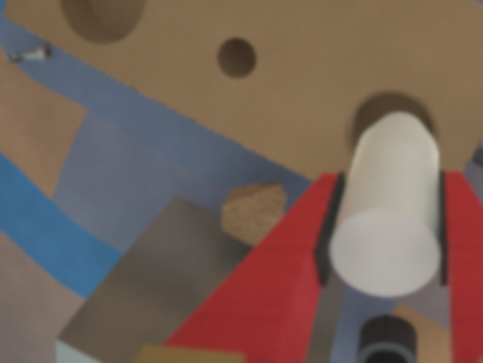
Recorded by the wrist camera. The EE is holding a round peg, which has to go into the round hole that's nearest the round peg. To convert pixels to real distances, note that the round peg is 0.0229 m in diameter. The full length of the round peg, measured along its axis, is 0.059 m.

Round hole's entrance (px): (391, 135)
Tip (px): (400, 136)
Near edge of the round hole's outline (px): (397, 95)
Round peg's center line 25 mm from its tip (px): (394, 176)
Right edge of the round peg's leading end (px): (425, 140)
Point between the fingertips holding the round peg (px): (392, 186)
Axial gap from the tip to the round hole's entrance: 1 mm
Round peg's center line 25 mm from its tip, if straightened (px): (396, 168)
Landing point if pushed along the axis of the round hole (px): (400, 135)

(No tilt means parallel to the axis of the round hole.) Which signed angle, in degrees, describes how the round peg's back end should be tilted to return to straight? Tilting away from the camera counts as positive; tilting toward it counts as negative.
-5°
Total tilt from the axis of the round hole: 5°
